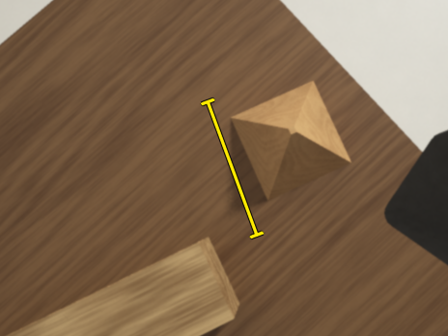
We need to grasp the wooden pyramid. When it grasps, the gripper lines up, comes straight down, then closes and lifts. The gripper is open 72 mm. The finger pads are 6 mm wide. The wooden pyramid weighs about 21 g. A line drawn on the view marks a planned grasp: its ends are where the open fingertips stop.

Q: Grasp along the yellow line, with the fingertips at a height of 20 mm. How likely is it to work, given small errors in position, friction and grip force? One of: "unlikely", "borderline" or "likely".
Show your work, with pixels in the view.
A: Open fingertips: [207, 101] and [256, 234]
Way in: clear.
Between the pads: nothing. They close 17 mm to the side of it.
Answer: unlikely
